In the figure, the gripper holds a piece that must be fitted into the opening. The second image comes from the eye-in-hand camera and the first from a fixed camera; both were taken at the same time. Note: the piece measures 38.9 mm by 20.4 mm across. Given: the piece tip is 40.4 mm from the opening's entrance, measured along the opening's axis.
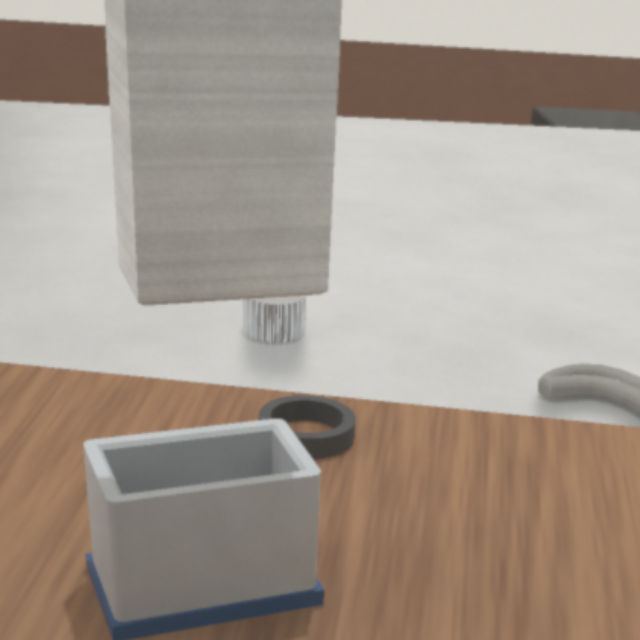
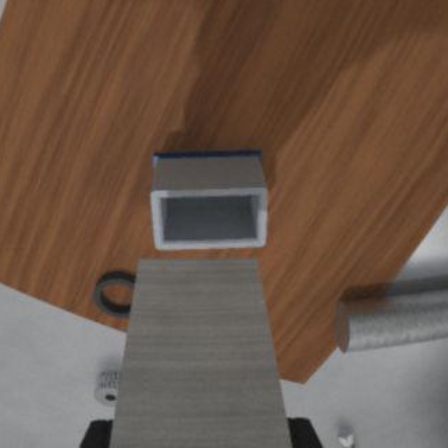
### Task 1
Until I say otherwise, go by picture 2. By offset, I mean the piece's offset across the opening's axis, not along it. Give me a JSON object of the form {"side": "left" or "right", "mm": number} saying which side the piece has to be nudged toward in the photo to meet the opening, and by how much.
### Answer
{"side": "right", "mm": 5}
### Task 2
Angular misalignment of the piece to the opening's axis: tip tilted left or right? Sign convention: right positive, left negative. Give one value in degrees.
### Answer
0
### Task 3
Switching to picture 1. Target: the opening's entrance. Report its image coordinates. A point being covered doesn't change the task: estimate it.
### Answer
(201, 457)
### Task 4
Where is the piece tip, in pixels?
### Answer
(223, 283)
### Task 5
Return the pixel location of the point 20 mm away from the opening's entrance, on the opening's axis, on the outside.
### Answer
(200, 375)
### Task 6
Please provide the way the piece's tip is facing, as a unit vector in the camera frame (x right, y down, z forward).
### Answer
[-0.09, 0.83, 0.55]
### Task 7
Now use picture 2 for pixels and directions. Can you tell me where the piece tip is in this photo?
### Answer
(198, 280)
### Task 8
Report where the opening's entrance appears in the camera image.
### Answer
(209, 220)
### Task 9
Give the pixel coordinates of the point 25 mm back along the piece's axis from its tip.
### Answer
(198, 330)
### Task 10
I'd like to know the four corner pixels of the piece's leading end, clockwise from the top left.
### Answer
(143, 259), (252, 258), (250, 299), (146, 300)
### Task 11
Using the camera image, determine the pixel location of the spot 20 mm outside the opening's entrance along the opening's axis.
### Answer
(211, 247)
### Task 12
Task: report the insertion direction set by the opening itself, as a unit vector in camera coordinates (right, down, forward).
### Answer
[-0.02, -0.36, 0.93]
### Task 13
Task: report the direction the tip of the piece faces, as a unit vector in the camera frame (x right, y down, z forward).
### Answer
[-0.02, -0.35, 0.94]
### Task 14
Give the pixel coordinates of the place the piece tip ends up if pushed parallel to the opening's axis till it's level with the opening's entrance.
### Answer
(197, 219)
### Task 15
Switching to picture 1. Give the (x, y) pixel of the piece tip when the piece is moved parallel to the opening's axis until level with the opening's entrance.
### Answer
(224, 456)
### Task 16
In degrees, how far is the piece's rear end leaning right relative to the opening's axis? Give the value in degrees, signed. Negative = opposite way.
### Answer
0
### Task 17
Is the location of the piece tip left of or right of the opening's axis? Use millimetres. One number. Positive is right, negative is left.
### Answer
+5
